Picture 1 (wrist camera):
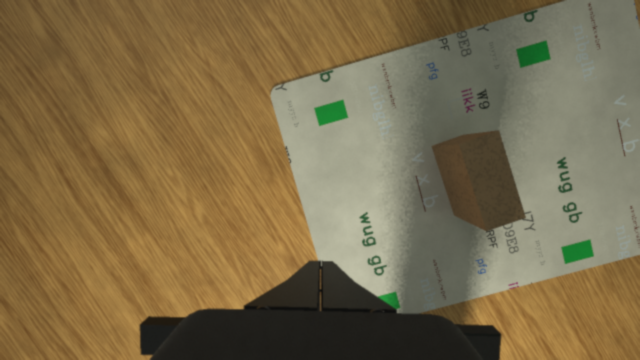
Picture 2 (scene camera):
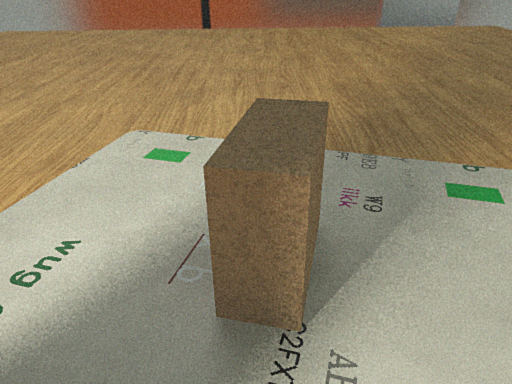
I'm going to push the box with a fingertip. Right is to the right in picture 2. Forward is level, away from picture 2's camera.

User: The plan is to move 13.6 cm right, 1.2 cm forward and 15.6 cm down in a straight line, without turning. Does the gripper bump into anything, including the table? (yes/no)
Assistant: no
